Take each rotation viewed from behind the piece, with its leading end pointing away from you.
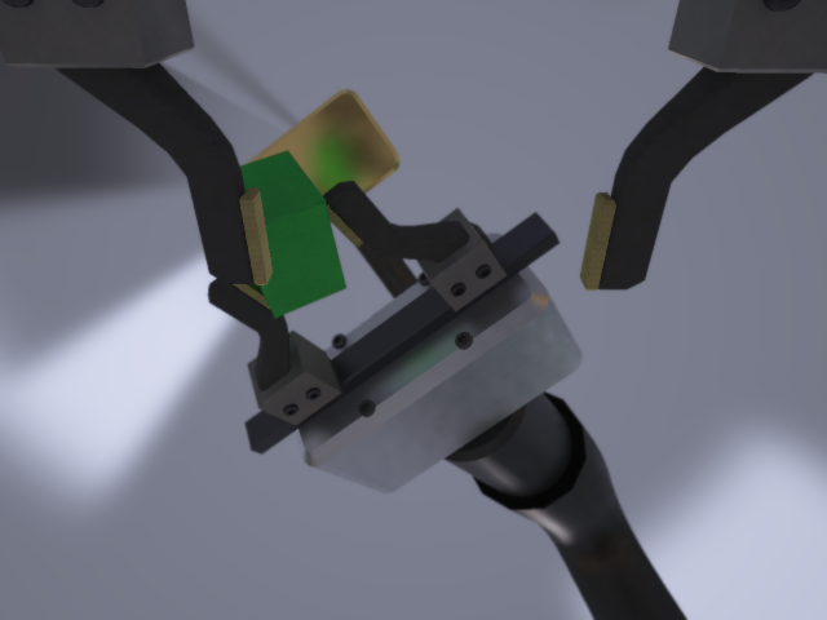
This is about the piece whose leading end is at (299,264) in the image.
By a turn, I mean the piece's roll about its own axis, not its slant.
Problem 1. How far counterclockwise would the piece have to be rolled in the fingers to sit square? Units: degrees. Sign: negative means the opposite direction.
-25
